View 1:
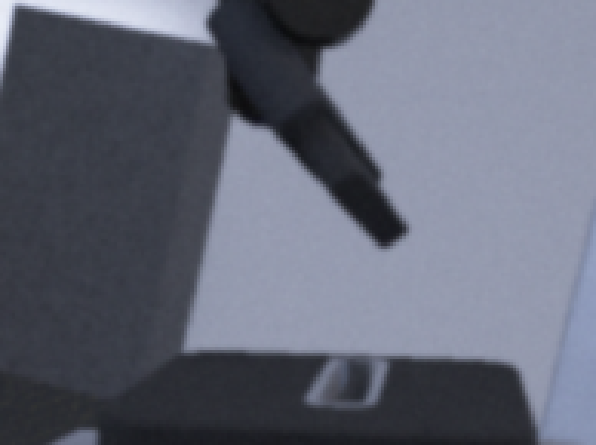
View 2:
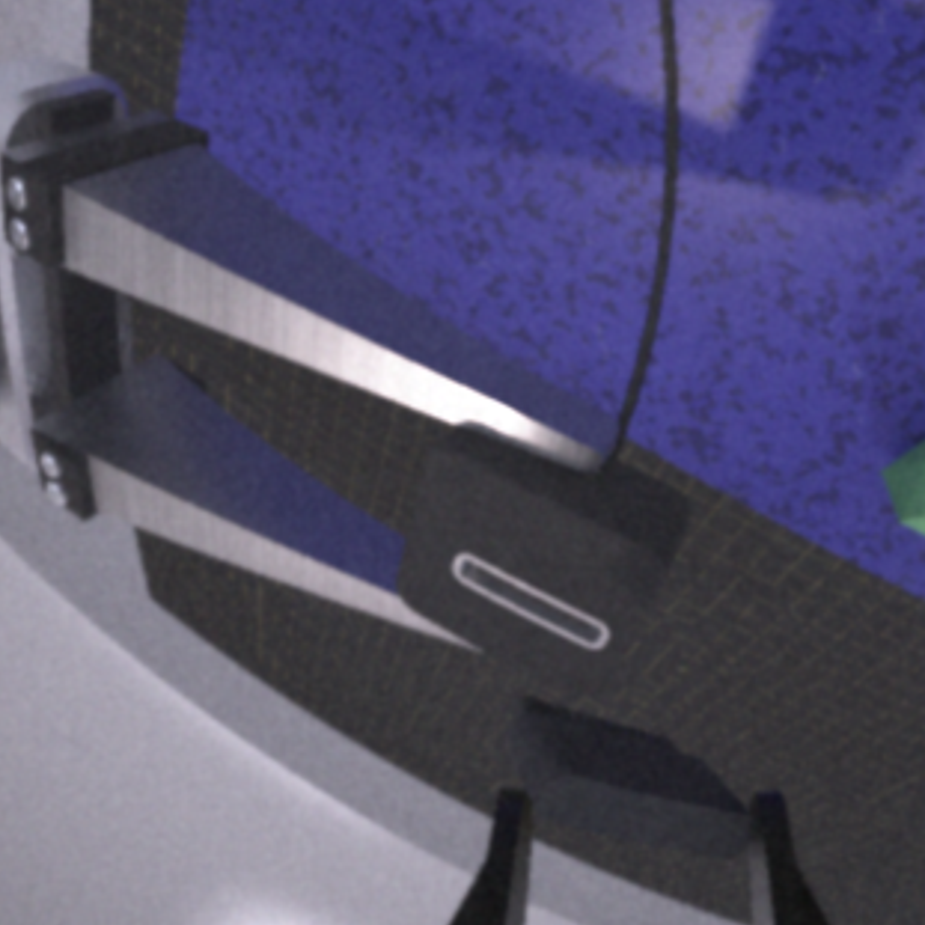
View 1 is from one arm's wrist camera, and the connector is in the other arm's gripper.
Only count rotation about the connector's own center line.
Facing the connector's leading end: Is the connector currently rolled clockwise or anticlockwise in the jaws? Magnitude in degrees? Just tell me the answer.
25° anticlockwise
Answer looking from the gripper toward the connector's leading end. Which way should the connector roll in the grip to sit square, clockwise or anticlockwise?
anticlockwise
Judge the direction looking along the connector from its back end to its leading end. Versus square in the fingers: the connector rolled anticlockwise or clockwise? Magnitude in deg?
25° clockwise
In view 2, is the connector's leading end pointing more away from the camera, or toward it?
away
